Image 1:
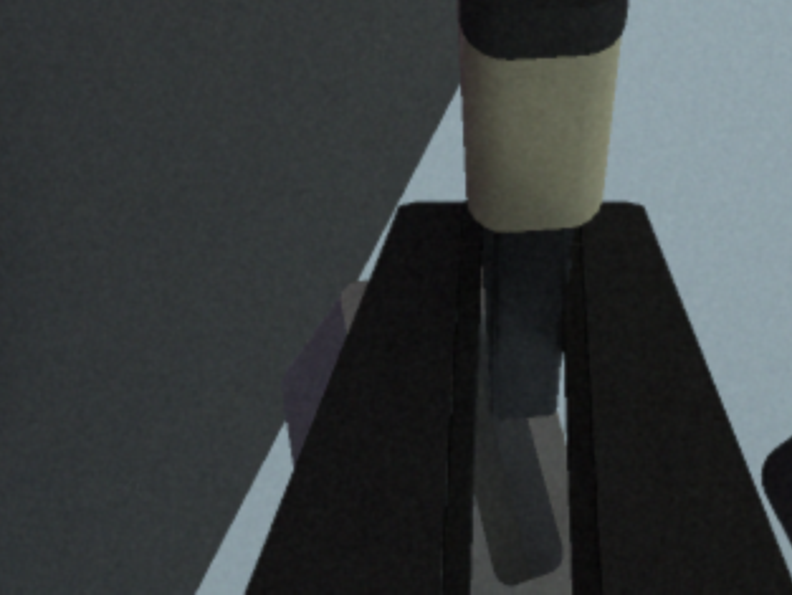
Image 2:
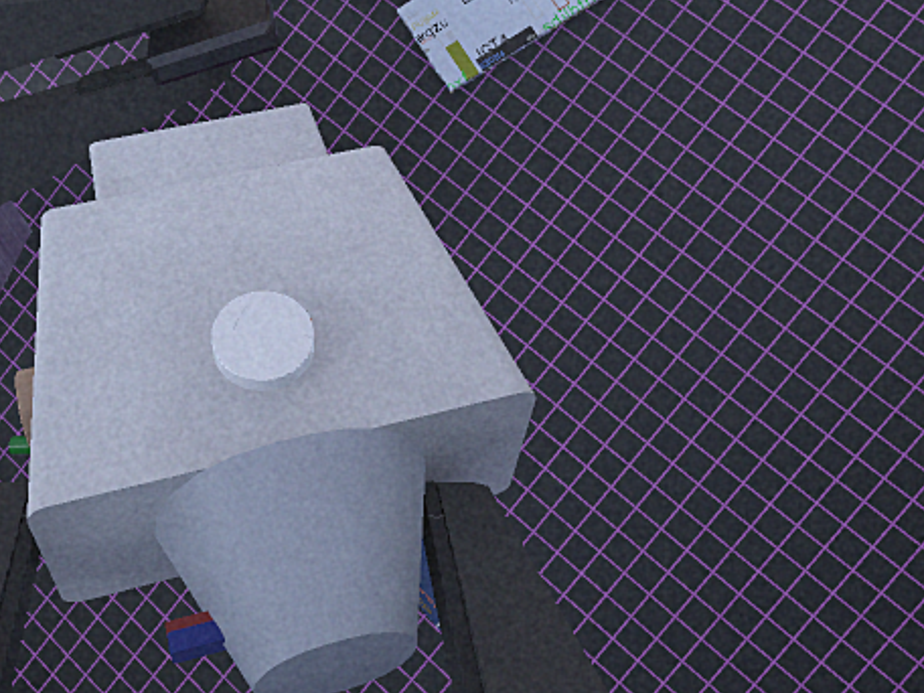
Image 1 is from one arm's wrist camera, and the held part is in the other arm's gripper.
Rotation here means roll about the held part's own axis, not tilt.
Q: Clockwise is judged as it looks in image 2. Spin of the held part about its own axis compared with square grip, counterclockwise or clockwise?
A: Counterclockwise
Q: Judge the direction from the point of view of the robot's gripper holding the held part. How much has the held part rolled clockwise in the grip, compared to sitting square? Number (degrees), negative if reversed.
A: -3.4
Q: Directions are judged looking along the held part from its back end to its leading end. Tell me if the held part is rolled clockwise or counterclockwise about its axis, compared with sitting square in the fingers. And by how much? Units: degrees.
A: Counterclockwise, 3.4°
